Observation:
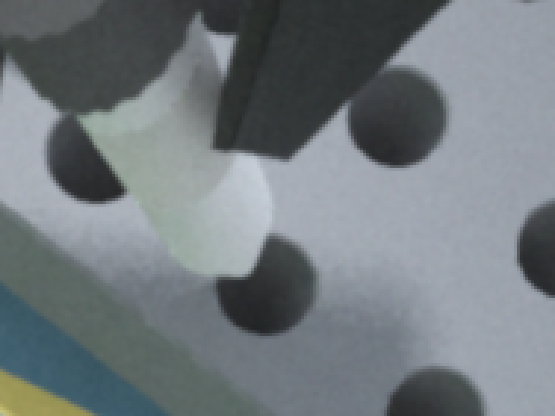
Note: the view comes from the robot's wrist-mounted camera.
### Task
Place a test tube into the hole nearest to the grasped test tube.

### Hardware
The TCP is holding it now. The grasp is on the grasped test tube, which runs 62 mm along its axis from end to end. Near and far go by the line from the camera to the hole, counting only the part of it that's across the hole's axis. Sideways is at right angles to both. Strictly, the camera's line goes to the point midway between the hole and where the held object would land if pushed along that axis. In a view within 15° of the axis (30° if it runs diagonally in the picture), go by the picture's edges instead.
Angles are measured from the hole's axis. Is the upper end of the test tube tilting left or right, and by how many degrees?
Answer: Left, 23.5 degrees
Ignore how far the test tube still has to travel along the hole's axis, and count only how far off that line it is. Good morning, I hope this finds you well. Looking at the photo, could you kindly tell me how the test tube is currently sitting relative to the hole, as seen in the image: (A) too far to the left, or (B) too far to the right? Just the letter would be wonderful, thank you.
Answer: A
